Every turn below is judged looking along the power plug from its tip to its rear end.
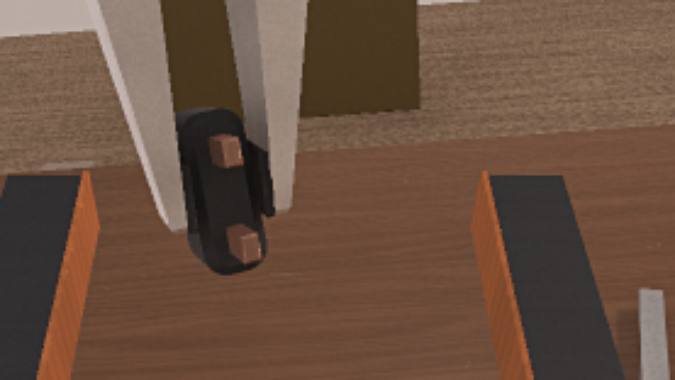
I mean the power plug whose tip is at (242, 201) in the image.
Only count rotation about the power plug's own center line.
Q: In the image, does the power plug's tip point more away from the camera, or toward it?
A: Toward
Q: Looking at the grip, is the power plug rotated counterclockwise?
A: Yes
